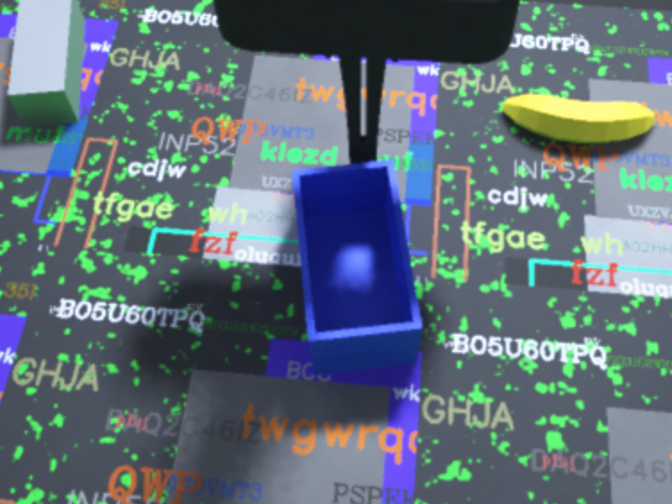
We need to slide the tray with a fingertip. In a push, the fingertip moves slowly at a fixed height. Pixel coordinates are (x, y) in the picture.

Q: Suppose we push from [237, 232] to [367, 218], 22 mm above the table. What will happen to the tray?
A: It slides, and turns clockwise by about 40° (seen from above).
